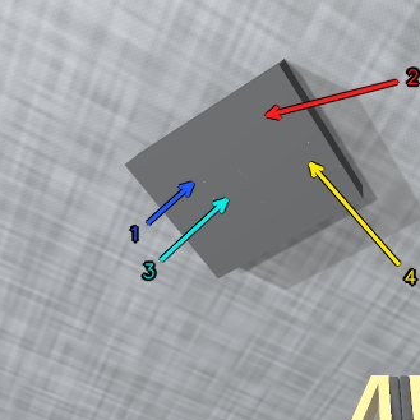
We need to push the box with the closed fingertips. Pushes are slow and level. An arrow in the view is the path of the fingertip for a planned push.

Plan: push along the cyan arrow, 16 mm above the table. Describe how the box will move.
It slides along with almost no turn.
